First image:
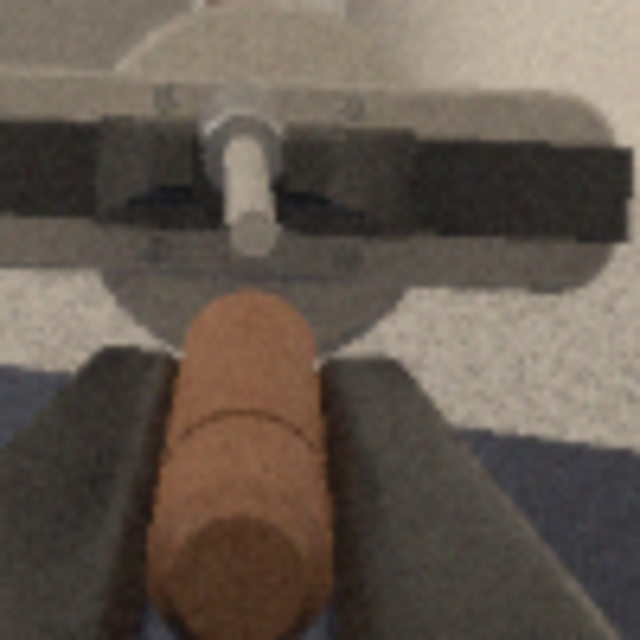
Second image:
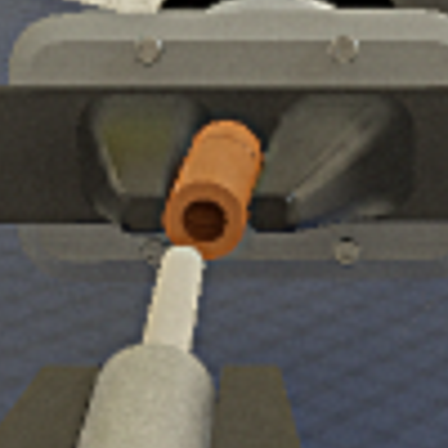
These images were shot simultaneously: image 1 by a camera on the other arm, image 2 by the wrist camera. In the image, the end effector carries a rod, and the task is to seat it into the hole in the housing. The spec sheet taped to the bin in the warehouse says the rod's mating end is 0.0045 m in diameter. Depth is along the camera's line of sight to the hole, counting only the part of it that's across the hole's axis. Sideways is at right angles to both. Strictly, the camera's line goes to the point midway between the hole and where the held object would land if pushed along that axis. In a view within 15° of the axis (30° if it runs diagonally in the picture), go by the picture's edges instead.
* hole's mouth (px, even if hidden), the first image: [249, 356]
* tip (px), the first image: [253, 233]
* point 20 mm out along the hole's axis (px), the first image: [252, 285]
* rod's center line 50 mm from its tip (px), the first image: [242, 140]
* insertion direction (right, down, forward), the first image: [0.03, 0.10, -0.99]
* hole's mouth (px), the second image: [204, 220]
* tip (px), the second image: [182, 265]
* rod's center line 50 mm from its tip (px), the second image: [146, 443]
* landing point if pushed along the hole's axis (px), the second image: [204, 200]
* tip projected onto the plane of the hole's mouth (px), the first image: [249, 323]

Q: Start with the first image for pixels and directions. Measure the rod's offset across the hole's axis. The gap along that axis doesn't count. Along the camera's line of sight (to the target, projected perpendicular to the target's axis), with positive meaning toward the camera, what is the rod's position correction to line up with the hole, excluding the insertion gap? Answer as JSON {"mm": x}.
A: {"mm": -2.6}

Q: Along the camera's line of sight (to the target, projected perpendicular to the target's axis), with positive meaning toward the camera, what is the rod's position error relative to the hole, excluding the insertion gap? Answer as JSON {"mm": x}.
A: {"mm": 2.6}

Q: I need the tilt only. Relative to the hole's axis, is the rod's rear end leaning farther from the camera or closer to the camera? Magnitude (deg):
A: farther, 1 deg

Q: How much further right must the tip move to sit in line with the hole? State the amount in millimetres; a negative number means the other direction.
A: +0.1

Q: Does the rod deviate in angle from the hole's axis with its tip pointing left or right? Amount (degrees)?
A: right, 2 deg

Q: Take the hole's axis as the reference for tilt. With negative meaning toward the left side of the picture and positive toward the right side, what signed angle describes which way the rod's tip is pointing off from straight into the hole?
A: +2°
